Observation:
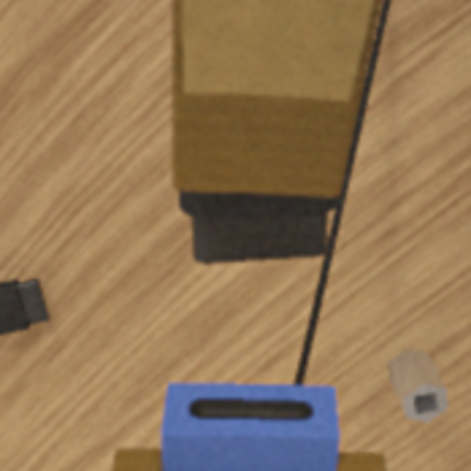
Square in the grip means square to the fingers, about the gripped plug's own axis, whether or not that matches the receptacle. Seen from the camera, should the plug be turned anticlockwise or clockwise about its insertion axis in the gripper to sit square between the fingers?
Clockwise
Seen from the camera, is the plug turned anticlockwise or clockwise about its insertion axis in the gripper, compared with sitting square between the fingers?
Anticlockwise
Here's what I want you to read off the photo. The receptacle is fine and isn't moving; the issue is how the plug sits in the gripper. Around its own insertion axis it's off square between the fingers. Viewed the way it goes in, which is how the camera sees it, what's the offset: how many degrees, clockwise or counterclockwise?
7 degrees counterclockwise
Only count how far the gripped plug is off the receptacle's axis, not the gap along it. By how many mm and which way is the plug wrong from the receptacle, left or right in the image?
0.6 mm right
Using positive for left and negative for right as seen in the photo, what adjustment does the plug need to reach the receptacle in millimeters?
+0.6 mm
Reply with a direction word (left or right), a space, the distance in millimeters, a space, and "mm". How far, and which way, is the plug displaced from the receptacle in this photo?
right 0.6 mm
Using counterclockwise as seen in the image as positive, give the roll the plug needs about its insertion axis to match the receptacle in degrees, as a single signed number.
-9
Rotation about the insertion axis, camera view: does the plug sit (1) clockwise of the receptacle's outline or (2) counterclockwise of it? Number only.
2
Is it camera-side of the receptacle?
No.
